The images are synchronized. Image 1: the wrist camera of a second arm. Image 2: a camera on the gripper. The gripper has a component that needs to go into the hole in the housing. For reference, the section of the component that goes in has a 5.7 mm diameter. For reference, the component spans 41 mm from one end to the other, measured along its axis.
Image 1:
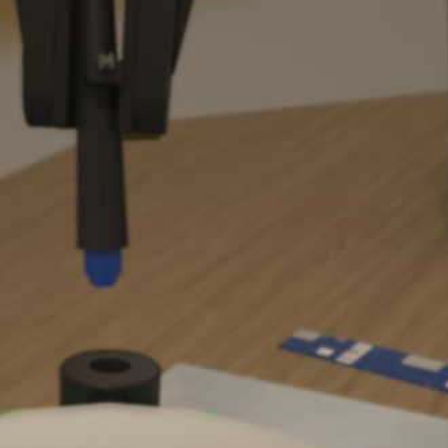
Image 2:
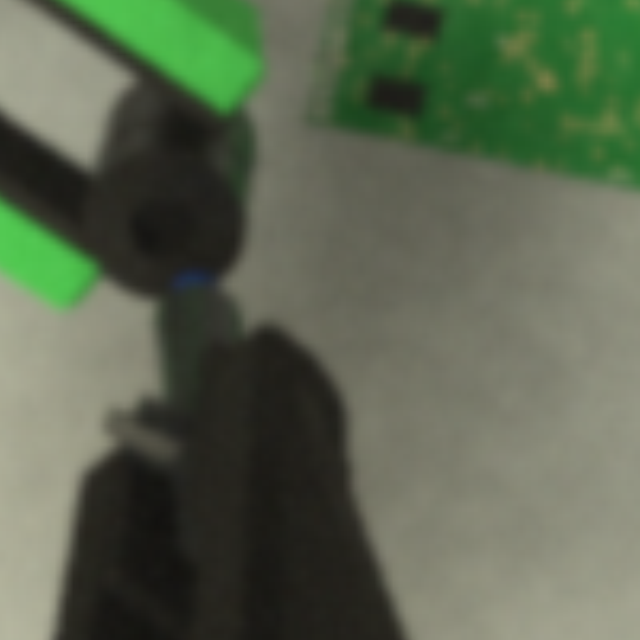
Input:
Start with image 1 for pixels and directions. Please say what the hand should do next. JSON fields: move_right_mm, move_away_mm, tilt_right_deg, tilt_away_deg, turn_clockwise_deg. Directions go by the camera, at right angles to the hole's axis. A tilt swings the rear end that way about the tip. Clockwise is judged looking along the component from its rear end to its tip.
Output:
{"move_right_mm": 1.2, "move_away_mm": -3.7, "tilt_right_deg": 3, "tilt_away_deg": -5, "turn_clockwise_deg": 0}
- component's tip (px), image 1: [103, 285]
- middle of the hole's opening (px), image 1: [110, 365]
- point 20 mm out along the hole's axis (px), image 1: [113, 234]
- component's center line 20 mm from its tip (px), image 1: [99, 146]
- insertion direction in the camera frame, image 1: [-0.02, 0.93, 0.35]
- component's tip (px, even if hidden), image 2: [195, 294]
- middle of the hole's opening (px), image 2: [163, 228]
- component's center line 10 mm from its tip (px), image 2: [199, 345]
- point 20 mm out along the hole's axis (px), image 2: [145, 321]
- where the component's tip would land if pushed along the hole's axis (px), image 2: [203, 242]
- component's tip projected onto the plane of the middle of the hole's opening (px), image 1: [102, 356]
